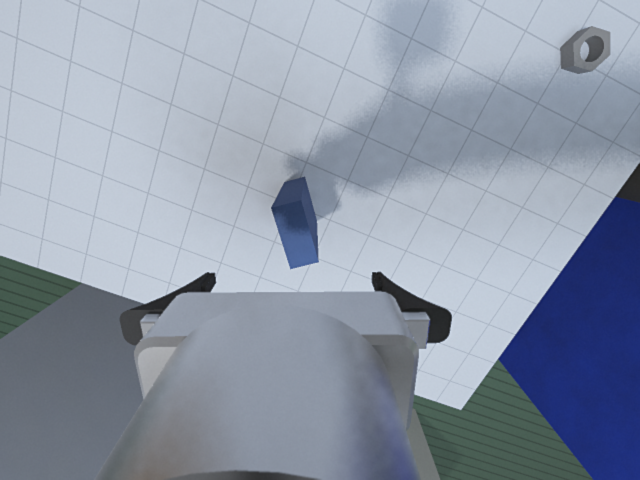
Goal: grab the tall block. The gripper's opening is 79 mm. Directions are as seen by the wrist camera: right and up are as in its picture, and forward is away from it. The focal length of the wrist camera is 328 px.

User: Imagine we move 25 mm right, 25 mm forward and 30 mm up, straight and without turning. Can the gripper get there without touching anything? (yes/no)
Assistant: yes

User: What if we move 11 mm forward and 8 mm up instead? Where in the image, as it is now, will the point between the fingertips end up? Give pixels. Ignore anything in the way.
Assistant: (295, 260)

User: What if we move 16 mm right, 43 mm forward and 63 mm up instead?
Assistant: (323, 170)
